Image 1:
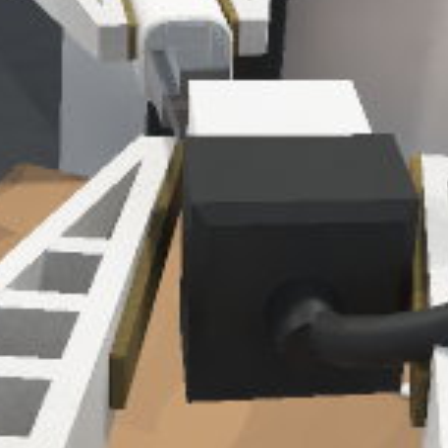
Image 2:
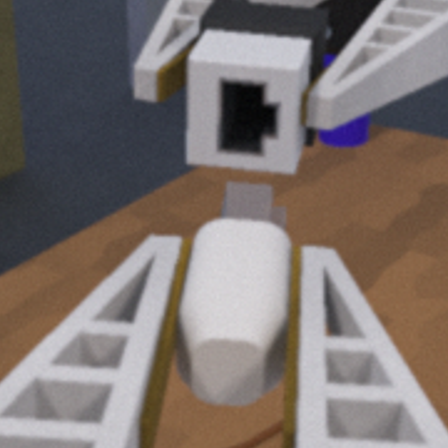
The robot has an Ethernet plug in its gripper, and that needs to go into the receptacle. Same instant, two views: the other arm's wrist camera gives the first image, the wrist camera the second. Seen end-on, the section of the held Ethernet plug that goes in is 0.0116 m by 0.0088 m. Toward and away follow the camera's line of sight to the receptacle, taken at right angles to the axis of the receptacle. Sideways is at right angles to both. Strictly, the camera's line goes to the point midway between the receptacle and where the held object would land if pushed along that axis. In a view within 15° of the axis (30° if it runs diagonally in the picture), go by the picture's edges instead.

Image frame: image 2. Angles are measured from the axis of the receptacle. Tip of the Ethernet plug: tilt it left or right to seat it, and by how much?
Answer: Right by 5°

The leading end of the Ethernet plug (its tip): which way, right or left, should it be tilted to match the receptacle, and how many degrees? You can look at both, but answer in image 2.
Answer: Right, 5°

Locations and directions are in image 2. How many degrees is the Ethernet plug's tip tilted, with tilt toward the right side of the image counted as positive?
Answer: -5°

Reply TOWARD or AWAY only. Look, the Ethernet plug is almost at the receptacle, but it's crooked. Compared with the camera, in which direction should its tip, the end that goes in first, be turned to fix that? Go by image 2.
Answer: TOWARD

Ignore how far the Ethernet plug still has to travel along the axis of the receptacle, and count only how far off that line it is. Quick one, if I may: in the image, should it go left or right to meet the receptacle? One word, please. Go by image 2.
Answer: left

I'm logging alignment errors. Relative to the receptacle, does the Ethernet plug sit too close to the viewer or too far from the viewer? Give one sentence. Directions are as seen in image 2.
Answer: It sits too far from the viewer.

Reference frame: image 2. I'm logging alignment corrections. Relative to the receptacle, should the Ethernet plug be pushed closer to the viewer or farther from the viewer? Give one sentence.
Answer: It should be pushed closer to the viewer.
